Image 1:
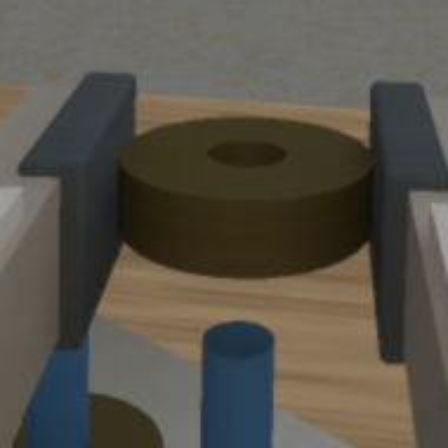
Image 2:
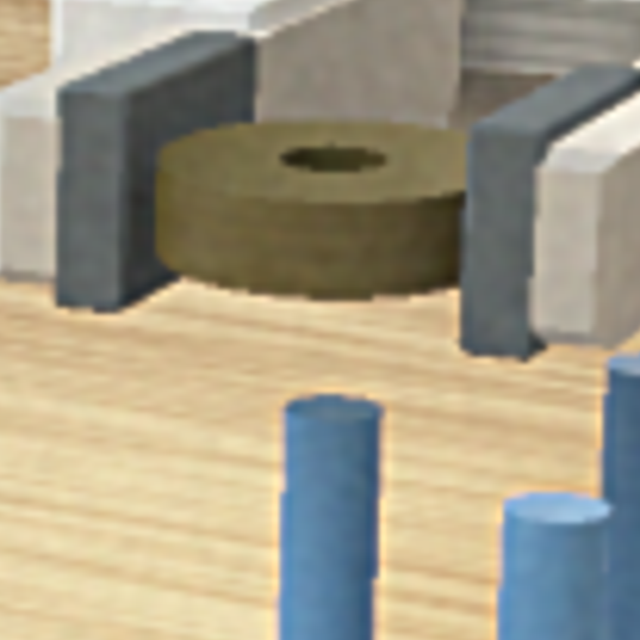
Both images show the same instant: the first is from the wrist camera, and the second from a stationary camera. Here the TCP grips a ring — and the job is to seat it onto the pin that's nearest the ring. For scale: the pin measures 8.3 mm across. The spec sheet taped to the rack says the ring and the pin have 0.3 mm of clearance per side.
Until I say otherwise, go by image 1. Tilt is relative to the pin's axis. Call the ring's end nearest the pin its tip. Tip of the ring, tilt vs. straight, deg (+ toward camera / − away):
2°
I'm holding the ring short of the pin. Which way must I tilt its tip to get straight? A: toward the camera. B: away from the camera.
B
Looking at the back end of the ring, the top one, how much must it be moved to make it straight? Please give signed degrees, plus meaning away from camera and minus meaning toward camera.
-2°
